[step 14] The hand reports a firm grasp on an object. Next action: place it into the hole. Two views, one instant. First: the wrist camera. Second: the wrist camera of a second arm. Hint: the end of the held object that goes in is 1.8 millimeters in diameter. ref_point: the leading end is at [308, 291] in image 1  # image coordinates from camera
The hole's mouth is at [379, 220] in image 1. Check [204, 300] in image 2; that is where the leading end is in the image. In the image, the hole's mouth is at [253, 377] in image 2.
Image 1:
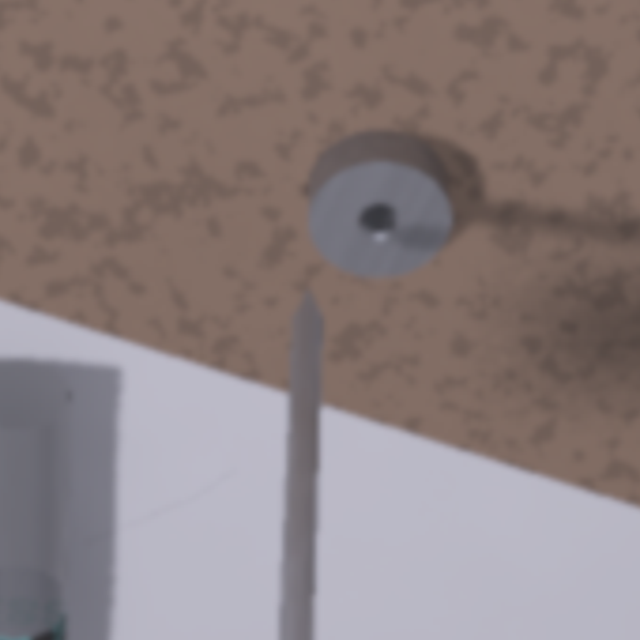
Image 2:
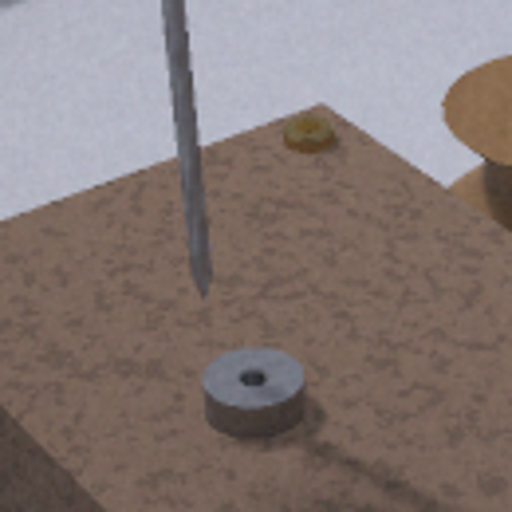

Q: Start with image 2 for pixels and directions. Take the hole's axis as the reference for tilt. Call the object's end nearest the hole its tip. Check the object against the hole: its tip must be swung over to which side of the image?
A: Left
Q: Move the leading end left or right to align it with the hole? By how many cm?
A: 0.36 cm right
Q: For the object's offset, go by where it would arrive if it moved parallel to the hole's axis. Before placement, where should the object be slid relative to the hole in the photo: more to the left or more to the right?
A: It should be slid more to the right.
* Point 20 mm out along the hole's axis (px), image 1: [387, 437]
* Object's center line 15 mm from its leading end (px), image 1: [302, 462]
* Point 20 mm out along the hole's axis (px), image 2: [241, 172]
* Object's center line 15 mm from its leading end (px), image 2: [188, 143]
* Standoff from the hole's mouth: 0.65 cm
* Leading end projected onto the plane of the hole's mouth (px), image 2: [209, 364]
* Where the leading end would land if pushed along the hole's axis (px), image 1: [308, 224]
